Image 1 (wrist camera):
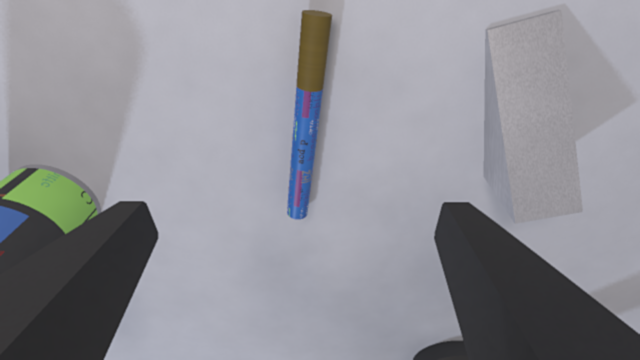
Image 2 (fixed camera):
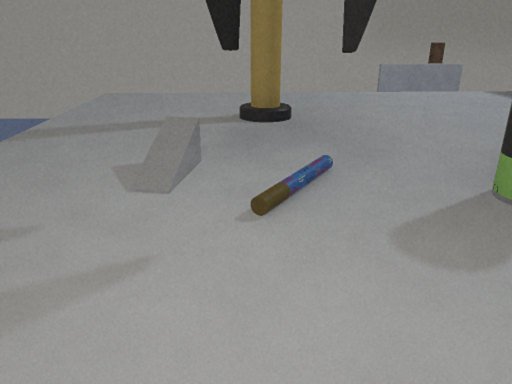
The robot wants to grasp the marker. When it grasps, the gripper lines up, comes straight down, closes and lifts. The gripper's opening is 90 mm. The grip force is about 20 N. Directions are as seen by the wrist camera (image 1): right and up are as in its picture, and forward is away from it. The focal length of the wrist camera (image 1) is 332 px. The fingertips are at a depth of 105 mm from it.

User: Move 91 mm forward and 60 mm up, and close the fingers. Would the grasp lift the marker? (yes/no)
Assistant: no

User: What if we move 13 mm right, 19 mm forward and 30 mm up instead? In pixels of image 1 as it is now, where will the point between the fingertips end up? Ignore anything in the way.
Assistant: [333, 131]

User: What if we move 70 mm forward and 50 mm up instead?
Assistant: [304, 108]

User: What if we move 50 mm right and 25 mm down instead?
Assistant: [452, 296]

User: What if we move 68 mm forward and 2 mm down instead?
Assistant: [304, 207]

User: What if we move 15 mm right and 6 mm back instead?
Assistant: [343, 220]

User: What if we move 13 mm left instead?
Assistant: [254, 218]

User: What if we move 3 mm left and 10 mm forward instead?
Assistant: [286, 215]

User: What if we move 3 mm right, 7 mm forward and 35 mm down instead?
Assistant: [305, 319]
